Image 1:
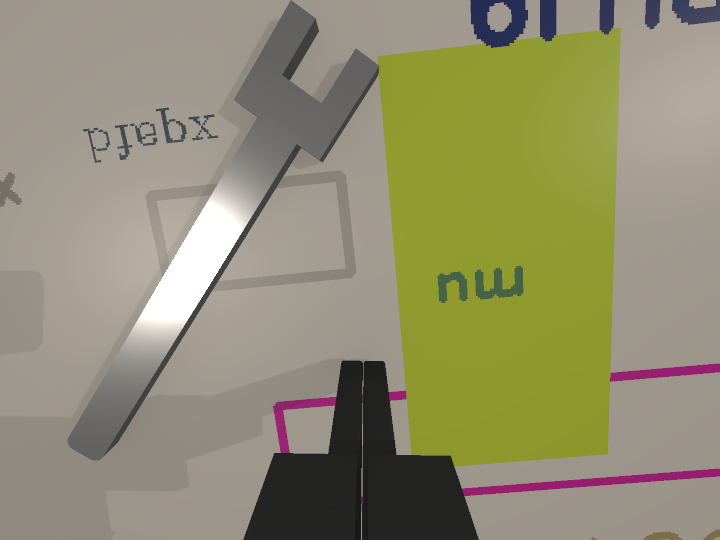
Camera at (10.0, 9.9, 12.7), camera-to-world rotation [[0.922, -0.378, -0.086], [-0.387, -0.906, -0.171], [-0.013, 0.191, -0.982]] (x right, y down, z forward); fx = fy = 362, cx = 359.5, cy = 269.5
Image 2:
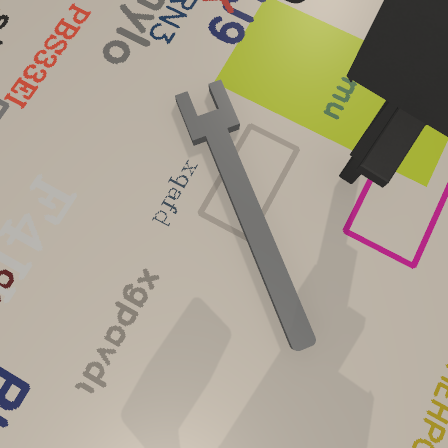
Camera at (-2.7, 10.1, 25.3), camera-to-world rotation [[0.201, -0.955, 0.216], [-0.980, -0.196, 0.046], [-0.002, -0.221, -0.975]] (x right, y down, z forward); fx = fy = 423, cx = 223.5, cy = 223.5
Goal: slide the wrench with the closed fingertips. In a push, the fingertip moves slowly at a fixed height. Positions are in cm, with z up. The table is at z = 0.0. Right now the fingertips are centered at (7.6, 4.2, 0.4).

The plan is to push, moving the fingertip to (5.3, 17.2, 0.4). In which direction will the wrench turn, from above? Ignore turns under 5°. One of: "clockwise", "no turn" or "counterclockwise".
counterclockwise
